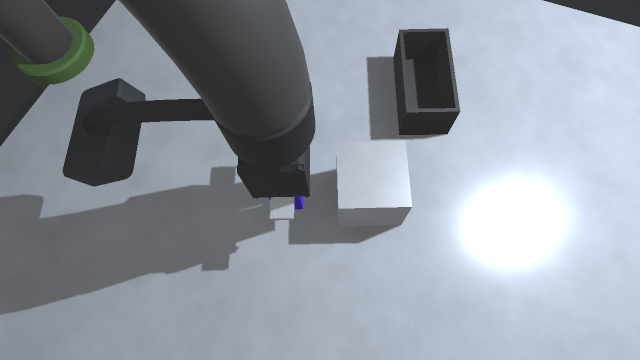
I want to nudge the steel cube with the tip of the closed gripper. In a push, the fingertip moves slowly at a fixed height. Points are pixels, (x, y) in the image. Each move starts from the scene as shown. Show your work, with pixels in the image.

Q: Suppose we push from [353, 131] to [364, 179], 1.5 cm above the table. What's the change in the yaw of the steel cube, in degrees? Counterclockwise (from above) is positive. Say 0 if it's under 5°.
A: Center of mass: [370, 185]
Looking along the push, its line passes 0.1 cm right of the center of mass.
That leaves almost no lever to turn it.
Answer: 0

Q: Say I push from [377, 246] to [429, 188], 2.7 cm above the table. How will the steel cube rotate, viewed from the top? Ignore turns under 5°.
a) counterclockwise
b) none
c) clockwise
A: Center of mass: [370, 185]
Looking along the push, its line passes 4.3 cm right of the center of mass.
Pushing on the right turns it counterclockwise.
Answer: a

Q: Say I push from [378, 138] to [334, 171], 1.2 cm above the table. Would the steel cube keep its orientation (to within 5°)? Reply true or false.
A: Center of mass: [370, 185]
Looking along the push, its line passes 3.9 cm right of the center of mass.
Pushing on the right turns it counterclockwise.
Answer: false
